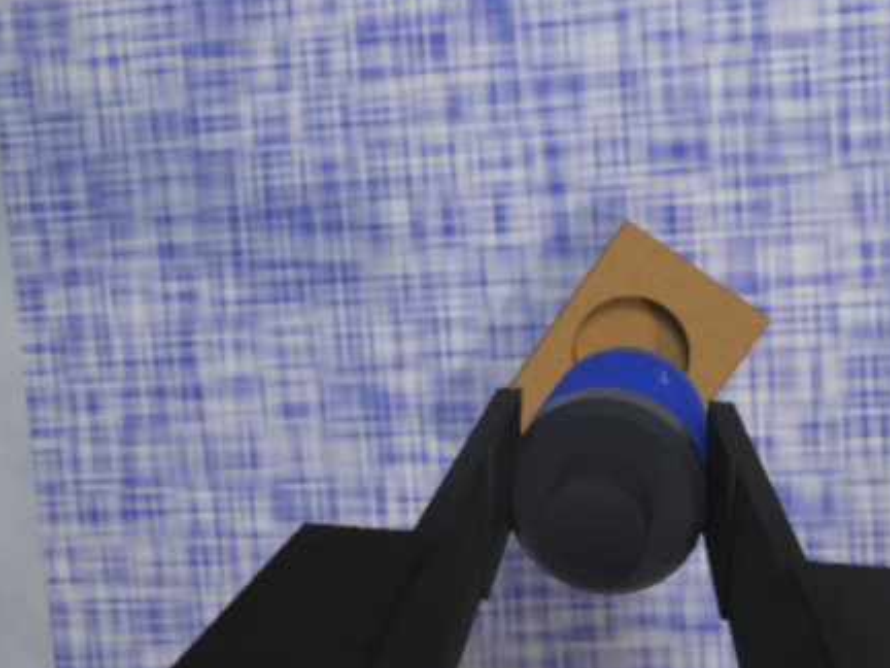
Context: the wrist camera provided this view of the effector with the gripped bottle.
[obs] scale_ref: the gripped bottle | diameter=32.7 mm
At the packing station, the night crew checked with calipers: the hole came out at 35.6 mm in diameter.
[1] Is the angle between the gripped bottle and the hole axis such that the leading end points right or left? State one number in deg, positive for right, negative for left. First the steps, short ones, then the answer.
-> Leading end at [627, 422]
50 mm back along its center line: [596, 519]
If it were straight, that would be at [616, 505]
The difference has a component of 20.4 px left
At about 6.69 px/mm, that's 20.4 / 6.69 = 3.0 mm
Its tail end leans asin(3.0 / 50) = 3° that way, so its leading end points right
Answer: 3

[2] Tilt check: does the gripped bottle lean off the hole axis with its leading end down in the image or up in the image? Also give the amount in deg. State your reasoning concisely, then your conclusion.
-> Leading end at [627, 422]
50 mm back along its center line: [596, 519]
If it were straight, that would be at [616, 505]
The difference has a component of 15.1 px down in the image
At about 6.53 px/mm, that's 15.1 / 6.53 = 2.3 mm
Its tail end leans asin(2.3 / 50) = 3° that way, so its leading end points up in the image
Answer: up, 3°

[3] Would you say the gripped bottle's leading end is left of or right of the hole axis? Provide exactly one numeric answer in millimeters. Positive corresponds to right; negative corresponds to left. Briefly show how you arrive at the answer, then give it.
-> Leading end at [627, 422], hole at [630, 354]
Gap along the axis ≈ 83.0 mm
Pushed straight in, it lands at [636, 354]
Its miss has a component of 5.4 px right
Scale that way ≈ 3.34 px/mm
Offset = 5.4 / 3.34 = 1.6 mm
Answer: 1.6

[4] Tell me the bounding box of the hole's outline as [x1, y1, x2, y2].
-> [571, 295, 690, 412]

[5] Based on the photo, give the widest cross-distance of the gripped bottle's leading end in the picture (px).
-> 140 px

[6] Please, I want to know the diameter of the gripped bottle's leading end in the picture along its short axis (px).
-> 133 px

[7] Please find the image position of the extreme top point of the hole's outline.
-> [631, 295]

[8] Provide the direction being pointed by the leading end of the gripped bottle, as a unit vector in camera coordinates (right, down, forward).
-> [0.17, -0.12, 0.98]

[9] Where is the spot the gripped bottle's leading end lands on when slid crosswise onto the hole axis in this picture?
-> [619, 422]
